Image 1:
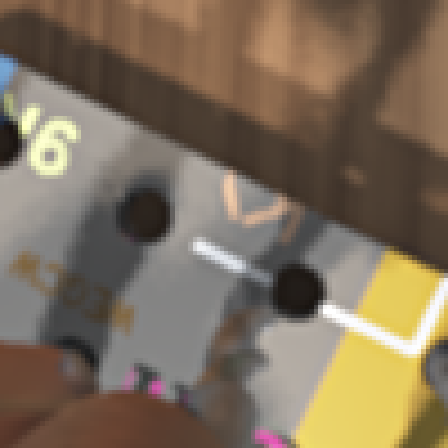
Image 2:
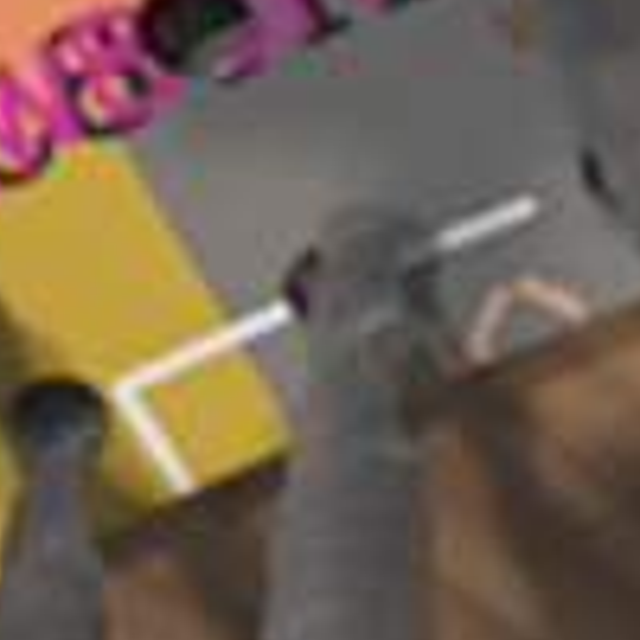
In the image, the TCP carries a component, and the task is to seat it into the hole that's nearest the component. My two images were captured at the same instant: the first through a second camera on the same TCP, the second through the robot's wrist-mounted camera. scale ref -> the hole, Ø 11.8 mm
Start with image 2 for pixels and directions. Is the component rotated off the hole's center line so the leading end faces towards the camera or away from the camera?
away
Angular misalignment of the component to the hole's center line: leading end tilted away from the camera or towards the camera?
away
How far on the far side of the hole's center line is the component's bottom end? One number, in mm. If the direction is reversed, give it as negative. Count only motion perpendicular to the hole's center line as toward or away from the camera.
-7.8
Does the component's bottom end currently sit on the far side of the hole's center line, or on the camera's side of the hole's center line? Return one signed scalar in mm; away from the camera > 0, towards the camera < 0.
-7.8
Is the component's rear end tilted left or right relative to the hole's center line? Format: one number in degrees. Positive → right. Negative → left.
-6
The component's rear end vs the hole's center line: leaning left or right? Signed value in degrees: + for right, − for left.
-6
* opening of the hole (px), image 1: [297, 292]
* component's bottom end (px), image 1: [253, 305]
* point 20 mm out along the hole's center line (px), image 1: [296, 298]
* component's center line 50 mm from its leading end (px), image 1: [231, 380]
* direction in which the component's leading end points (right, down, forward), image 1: [0.04, -0.06, 1.00]
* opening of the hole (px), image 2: [338, 290]
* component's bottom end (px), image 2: [375, 229]
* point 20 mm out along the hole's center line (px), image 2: [356, 383]
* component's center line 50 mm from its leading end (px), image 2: [363, 420]
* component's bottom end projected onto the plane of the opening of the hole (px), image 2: [372, 220]
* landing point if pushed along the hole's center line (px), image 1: [253, 305]
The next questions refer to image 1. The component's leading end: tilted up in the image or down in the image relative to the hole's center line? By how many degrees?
up, 11 deg
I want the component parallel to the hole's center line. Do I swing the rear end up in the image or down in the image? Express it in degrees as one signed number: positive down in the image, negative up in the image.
-11
